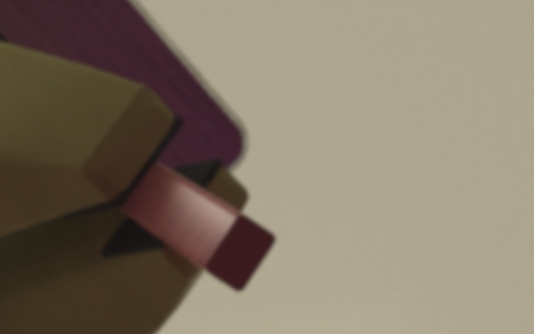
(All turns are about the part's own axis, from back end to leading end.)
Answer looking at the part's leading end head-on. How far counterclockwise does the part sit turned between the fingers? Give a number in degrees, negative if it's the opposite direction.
12
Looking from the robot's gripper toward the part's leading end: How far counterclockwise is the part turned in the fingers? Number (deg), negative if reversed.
-12
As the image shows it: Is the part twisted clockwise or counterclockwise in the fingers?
Counterclockwise
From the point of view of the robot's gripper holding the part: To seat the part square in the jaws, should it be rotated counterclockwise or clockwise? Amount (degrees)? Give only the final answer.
Counterclockwise, 12 degrees
